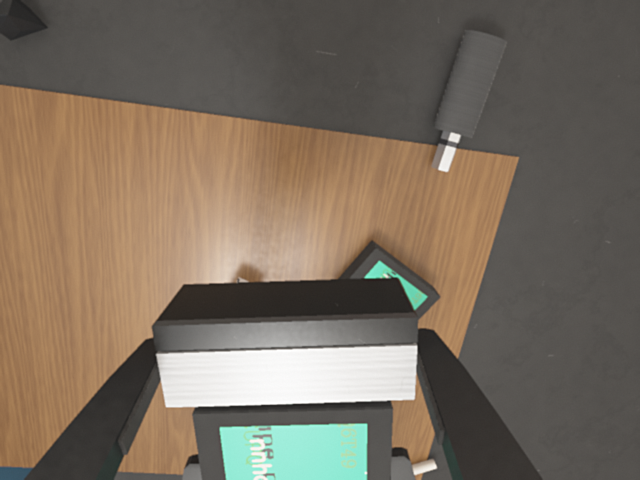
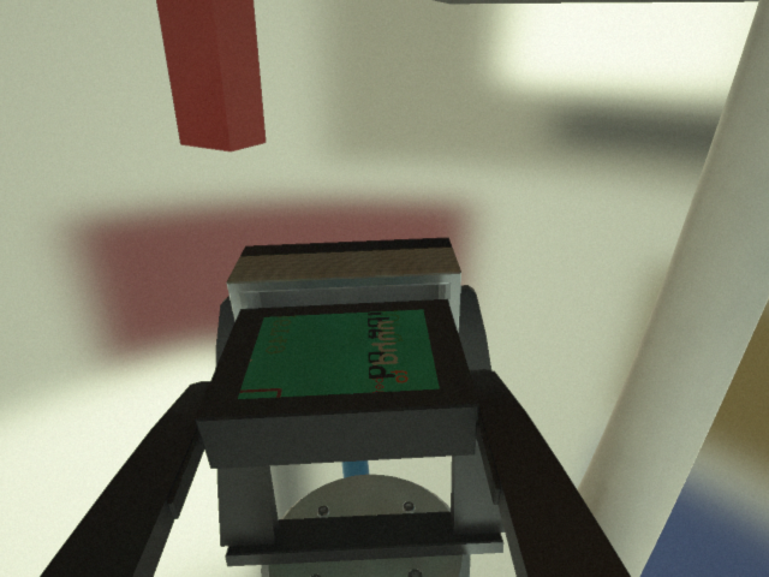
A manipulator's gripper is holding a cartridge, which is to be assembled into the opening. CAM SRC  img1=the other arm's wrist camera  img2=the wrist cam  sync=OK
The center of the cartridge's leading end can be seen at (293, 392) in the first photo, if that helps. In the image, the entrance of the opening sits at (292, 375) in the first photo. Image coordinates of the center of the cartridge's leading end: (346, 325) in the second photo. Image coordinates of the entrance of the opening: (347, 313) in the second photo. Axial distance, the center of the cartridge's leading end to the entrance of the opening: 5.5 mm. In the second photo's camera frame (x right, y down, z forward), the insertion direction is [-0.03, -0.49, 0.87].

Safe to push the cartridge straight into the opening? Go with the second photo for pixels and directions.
Yes. It's lined up and straight, so guide it straight in.
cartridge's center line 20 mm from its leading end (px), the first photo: (297, 449)
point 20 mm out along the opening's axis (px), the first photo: (296, 434)
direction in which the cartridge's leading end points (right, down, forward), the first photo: [-0.03, -0.95, -0.31]
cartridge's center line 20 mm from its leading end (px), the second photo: (343, 374)
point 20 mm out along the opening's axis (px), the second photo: (344, 359)
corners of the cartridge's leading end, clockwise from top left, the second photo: (242, 309), (446, 299), (444, 340), (251, 349)
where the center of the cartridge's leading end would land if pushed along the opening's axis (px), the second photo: (347, 314)
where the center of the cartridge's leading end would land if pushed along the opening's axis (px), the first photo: (292, 376)
